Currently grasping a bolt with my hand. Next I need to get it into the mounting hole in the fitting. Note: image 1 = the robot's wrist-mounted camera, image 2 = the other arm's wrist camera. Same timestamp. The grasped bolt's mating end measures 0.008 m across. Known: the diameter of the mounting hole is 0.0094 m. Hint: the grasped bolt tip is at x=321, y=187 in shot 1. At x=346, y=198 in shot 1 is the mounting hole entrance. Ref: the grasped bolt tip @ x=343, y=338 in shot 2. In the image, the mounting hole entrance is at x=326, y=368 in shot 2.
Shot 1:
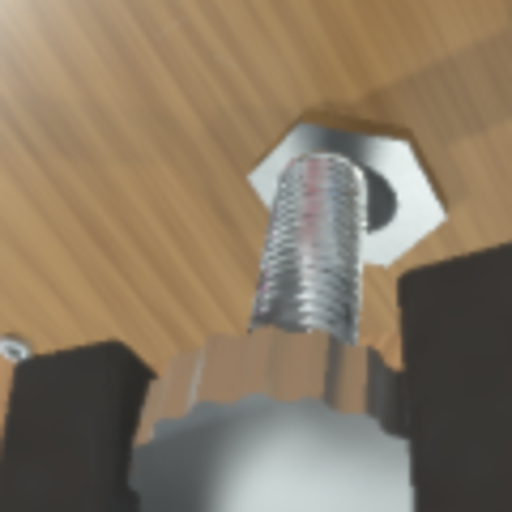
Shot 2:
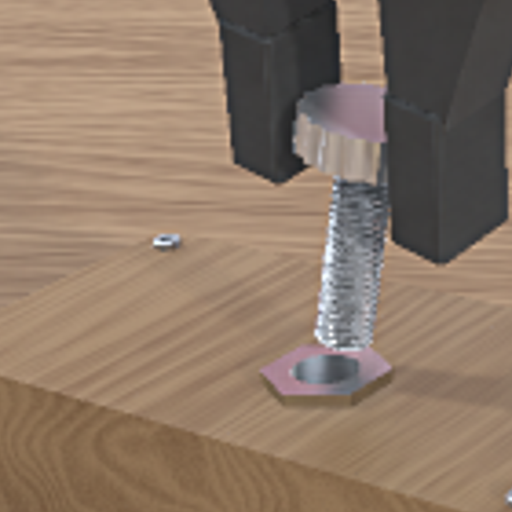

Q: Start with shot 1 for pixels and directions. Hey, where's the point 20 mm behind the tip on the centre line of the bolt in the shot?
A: x=300, y=352

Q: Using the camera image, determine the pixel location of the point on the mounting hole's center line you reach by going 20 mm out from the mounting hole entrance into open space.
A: x=291, y=374

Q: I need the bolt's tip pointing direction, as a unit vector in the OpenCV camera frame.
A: [0.09, -0.47, 0.88]

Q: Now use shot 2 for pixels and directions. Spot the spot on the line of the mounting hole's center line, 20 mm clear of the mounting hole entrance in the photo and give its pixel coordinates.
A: x=312, y=230

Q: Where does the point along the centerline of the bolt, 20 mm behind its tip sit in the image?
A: x=360, y=204

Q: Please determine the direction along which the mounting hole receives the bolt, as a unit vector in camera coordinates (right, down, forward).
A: [0.06, 0.90, 0.43]

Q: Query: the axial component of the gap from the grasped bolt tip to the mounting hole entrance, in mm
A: 3.0

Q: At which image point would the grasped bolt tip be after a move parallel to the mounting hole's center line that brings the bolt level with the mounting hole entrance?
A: x=345, y=358

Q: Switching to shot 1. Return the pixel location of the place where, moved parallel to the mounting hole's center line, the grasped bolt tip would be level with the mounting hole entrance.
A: x=328, y=165

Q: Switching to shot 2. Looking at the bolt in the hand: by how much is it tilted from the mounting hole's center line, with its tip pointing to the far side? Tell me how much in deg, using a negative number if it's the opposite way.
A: +5

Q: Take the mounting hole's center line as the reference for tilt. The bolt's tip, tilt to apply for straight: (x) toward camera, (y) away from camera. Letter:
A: x

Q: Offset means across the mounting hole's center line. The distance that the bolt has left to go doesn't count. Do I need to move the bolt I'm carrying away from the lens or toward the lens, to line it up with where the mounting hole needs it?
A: I need to move it toward the lens.

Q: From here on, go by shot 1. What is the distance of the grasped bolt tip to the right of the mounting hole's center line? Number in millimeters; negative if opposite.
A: -2.3

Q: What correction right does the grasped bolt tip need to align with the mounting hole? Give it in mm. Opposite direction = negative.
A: +2.3

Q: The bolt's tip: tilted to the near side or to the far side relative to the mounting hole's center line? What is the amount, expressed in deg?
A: 10° to the far side

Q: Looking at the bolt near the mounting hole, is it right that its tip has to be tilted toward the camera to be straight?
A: Yes
